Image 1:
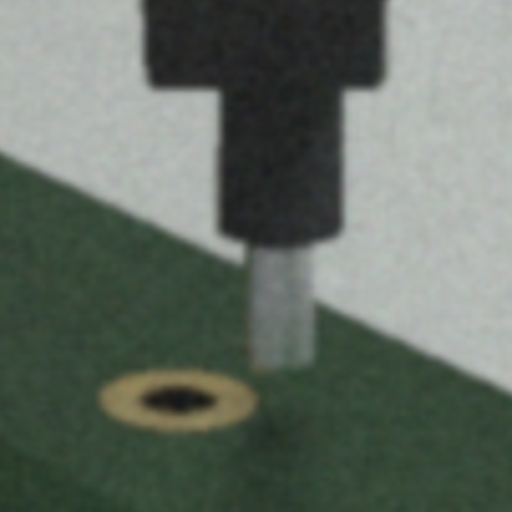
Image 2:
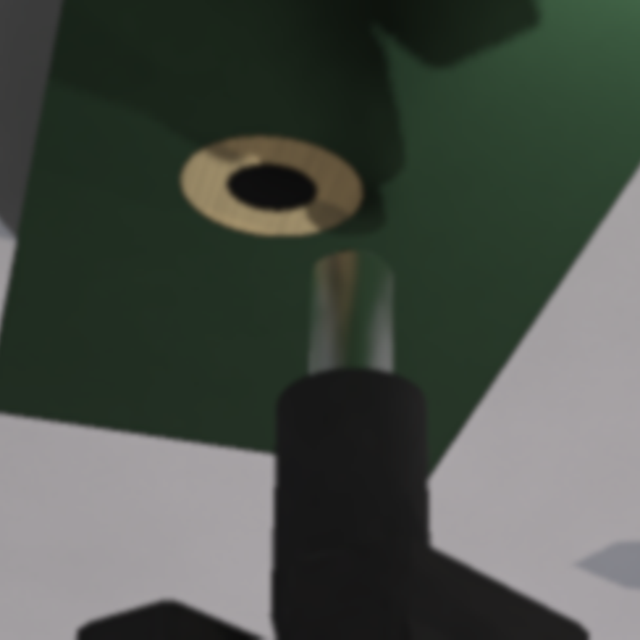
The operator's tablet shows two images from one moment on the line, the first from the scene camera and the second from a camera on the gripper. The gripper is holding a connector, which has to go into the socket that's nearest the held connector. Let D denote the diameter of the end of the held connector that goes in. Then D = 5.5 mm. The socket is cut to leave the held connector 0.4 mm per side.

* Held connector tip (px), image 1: (278, 368)
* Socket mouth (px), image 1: (178, 400)
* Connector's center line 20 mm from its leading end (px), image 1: (280, 117)
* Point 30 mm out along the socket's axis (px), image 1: (183, 32)
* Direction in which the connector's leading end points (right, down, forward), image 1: [0.02, 0.96, 0.29]
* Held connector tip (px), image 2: (351, 264)
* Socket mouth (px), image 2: (272, 187)
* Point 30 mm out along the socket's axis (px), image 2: (221, 632)
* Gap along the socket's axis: 2.5 mm
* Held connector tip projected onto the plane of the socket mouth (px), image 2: (354, 233)
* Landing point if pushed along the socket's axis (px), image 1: (277, 398)

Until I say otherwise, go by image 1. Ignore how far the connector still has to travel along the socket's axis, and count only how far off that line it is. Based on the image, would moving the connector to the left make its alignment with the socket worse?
No

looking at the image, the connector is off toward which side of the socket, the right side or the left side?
the right side

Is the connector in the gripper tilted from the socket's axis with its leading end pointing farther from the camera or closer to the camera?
Closer

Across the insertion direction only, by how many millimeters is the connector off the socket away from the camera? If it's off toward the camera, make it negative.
+0.9 mm

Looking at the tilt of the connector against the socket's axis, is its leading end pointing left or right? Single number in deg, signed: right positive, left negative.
1

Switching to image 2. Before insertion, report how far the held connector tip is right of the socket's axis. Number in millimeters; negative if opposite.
5.9

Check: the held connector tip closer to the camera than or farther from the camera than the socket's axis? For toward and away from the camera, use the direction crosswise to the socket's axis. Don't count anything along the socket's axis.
Farther
